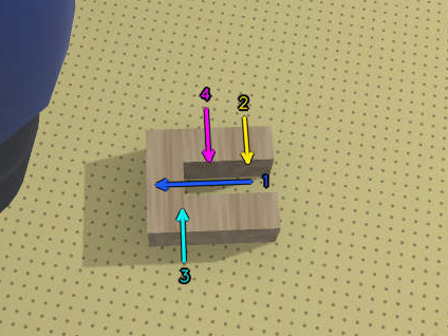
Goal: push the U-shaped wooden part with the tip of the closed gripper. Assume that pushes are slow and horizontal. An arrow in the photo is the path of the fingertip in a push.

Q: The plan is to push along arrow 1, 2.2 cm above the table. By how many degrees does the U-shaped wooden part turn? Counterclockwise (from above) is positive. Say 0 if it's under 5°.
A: 0

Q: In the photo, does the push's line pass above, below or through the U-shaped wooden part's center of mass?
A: Through it

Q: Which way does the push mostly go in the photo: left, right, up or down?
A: left

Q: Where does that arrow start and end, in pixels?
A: From (250, 181) to (157, 184)
